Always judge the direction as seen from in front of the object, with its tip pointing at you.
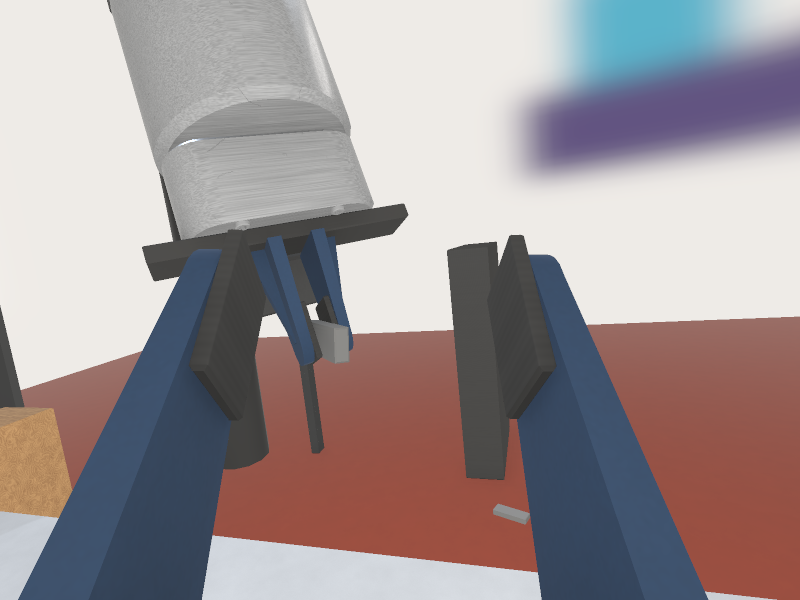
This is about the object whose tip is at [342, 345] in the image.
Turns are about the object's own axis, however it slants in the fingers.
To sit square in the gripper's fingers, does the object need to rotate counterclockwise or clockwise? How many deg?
counterclockwise, 11°

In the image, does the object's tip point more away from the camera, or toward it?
toward

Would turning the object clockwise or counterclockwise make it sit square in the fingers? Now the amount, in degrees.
counterclockwise, 11°
